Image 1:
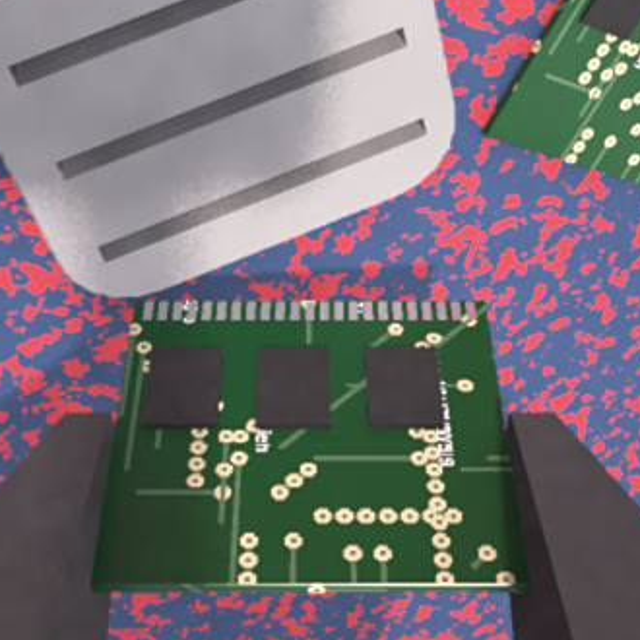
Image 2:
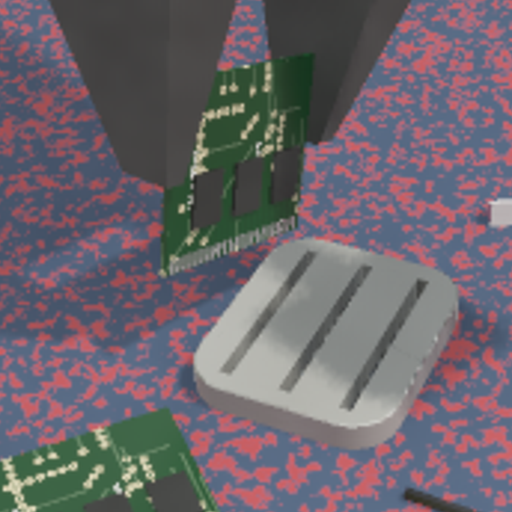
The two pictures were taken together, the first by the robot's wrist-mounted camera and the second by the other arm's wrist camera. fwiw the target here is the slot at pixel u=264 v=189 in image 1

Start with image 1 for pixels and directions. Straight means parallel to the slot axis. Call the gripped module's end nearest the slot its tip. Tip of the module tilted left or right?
Right
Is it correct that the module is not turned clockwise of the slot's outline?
No
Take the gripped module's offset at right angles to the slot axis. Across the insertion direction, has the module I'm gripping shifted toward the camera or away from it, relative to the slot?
It has shifted away from the camera.
